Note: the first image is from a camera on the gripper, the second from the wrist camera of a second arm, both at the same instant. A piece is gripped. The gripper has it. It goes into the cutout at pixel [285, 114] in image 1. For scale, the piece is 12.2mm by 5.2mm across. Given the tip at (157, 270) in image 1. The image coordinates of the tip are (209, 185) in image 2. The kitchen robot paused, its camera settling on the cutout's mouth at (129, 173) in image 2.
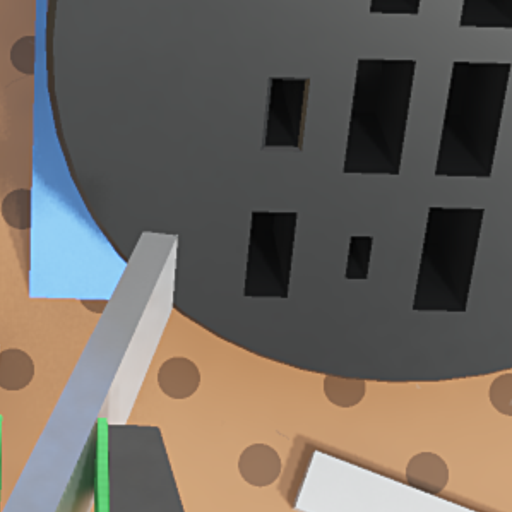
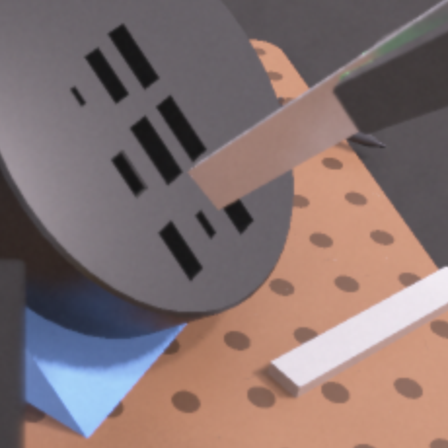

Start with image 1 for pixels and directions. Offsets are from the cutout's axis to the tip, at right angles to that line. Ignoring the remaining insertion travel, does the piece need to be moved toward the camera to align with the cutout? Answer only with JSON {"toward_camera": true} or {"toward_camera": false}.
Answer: {"toward_camera": true}

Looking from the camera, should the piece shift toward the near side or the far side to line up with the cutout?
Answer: Near side

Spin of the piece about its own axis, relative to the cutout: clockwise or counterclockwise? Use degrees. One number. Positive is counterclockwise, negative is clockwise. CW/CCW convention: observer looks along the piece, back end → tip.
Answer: 0.0

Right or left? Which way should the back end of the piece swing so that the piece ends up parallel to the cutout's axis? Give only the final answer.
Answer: right

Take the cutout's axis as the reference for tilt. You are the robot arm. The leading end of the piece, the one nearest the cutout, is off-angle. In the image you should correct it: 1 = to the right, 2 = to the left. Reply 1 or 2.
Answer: 2

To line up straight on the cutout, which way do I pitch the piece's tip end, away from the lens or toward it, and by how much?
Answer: Toward the lens, 10.6°

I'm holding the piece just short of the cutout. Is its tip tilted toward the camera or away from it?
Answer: Away from the camera.

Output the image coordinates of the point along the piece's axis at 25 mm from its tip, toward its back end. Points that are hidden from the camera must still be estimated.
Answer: (128, 336)

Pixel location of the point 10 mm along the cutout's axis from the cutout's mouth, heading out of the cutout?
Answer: (291, 140)

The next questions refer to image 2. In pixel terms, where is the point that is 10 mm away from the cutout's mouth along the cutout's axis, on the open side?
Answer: (152, 162)

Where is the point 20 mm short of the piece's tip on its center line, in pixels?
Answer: (254, 157)

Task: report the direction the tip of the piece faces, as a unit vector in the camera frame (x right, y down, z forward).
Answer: [-0.34, 0.35, 0.87]

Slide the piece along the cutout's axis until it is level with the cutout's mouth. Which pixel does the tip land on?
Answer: (101, 232)

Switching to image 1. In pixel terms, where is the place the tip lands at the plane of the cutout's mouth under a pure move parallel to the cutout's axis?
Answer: (148, 150)

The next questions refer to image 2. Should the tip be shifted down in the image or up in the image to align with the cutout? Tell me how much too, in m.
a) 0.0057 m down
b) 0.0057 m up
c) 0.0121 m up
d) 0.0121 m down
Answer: c

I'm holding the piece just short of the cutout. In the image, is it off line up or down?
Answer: down
